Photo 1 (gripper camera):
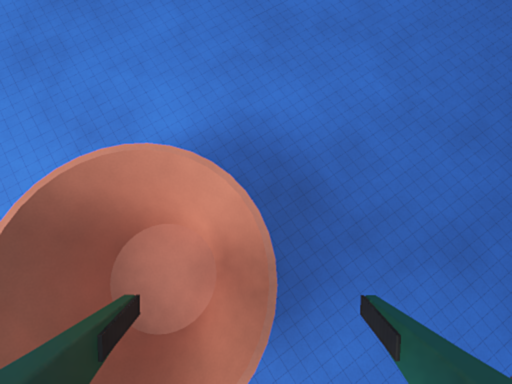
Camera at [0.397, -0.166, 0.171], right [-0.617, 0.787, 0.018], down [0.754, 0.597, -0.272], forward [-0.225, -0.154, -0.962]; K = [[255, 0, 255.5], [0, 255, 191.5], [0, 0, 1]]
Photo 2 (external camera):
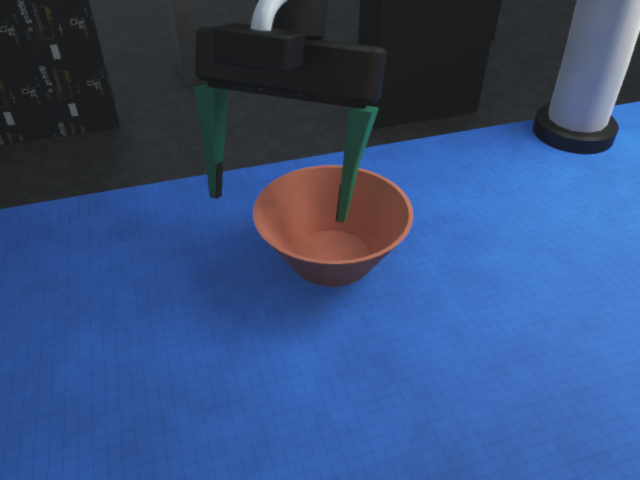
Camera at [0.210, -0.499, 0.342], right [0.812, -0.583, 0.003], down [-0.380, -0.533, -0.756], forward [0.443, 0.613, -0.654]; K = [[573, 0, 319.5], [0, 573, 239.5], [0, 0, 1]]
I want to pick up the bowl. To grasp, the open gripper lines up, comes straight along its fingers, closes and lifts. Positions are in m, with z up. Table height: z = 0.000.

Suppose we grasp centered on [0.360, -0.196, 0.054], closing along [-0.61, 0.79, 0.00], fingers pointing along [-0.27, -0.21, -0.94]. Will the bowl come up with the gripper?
No.
